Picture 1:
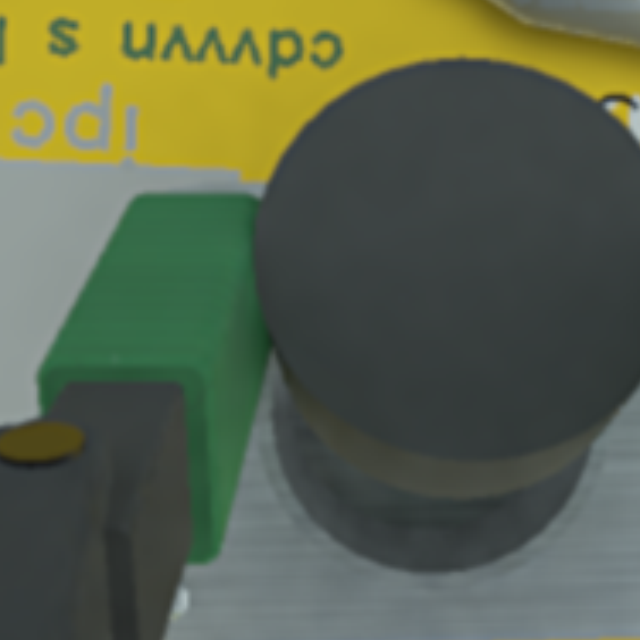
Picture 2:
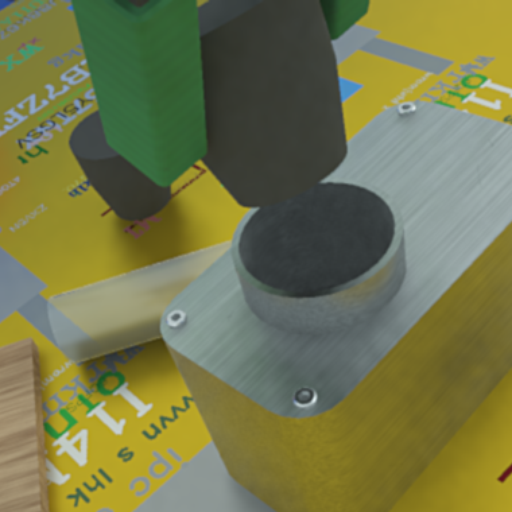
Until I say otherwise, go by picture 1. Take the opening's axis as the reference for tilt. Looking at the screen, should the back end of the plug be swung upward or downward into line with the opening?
downward
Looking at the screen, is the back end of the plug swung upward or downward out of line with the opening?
upward
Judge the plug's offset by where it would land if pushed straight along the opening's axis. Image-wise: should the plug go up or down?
Down
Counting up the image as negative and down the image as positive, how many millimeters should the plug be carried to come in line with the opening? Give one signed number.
+4.3 mm
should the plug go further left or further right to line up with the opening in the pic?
further left
